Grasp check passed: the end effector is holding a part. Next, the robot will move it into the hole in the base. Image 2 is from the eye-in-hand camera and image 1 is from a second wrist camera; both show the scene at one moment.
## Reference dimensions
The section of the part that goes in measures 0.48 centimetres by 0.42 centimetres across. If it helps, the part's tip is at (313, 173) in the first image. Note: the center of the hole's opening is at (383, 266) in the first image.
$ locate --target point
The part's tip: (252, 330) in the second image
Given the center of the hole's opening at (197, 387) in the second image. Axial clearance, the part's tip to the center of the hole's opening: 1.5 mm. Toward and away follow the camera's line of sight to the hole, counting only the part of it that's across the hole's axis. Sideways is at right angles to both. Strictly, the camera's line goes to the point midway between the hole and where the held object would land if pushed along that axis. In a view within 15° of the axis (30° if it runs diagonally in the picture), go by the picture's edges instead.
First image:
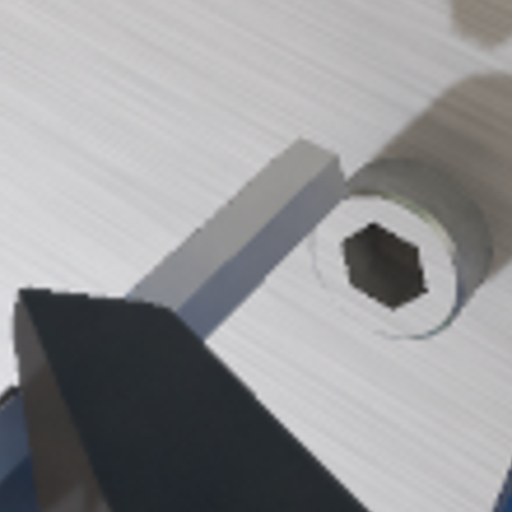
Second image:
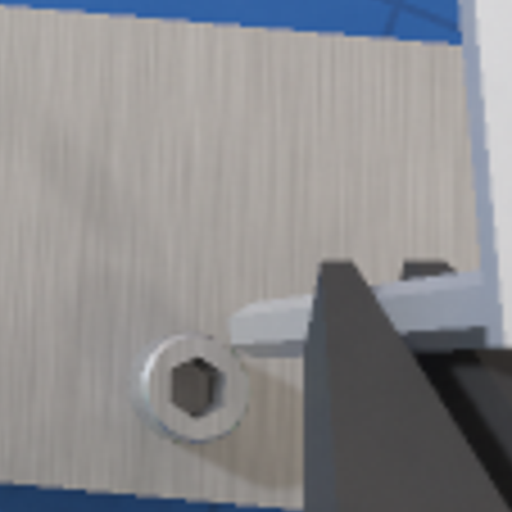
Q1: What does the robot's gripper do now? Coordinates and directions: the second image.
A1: Twist the part 5° clockwise, as seen from its rear end. Shift the part 4.7 mm down in the image and 4.9 mm toward the camera. Then guide it straight in.
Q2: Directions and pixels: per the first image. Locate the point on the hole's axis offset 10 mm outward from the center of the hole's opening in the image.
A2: (325, 333)
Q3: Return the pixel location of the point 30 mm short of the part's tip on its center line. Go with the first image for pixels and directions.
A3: (95, 383)
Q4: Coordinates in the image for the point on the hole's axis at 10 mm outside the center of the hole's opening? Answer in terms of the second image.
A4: (229, 388)
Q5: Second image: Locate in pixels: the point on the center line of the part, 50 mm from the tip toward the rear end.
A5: (491, 308)
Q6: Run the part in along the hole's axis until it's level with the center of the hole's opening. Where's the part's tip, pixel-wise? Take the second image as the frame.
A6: (247, 331)
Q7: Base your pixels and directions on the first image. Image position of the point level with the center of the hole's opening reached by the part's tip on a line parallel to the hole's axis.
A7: (322, 164)
